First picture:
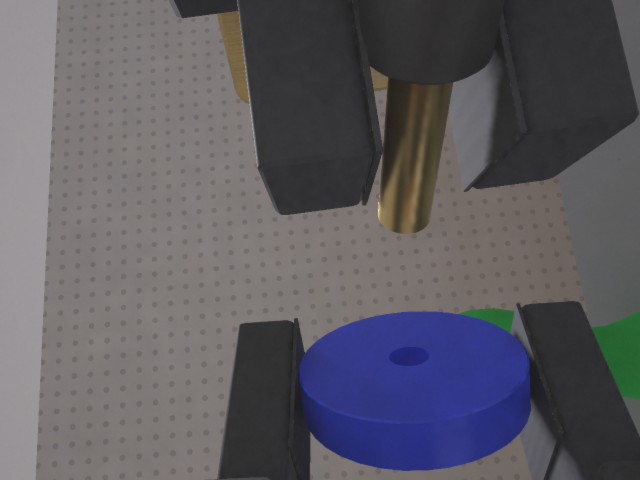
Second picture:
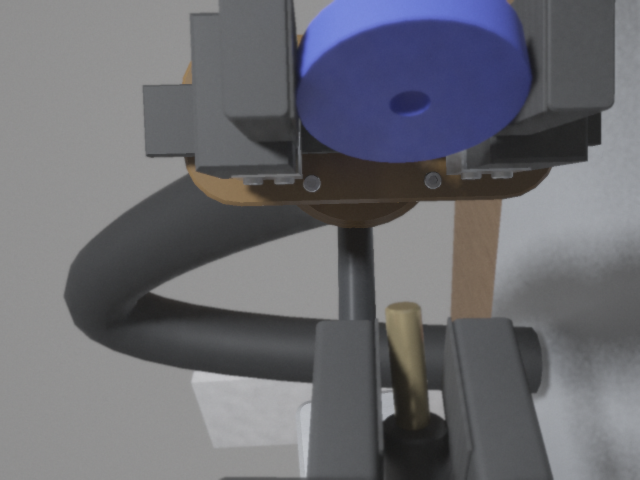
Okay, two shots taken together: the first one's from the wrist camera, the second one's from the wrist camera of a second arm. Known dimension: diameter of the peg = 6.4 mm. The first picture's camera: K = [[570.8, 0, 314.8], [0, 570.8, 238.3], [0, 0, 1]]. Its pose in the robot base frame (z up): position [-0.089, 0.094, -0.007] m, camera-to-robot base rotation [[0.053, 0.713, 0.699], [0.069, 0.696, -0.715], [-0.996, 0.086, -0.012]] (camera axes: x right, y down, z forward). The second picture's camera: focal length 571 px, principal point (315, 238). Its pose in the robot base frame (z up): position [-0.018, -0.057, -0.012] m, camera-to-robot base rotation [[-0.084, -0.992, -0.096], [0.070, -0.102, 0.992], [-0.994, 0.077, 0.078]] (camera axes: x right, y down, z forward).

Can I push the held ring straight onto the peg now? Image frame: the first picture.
Not yet. Tilt the held ring's back end 13° to the left and 30° further from the camera, pivoting on its leading end. Shift the held ring 0.36 cm to the left and 0.20 cm nearer to the camera. Then guide it straight on.
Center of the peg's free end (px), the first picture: (403, 217)
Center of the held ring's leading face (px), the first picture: (409, 356)
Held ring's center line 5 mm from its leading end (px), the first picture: (411, 382)
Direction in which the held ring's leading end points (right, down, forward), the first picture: [-0.13, -0.96, -0.26]
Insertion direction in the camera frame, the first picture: [-0.03, -0.68, -0.74]
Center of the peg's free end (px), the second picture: (402, 305)
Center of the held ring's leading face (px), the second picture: (409, 103)
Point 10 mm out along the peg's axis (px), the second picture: (397, 250)
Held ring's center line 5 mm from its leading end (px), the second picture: (408, 79)
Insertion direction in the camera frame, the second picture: [0.11, 0.98, 0.15]
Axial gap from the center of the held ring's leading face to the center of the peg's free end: 3.46 cm
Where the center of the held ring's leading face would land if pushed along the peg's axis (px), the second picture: (426, 305)
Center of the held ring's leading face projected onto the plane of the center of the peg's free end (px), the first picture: (434, 210)
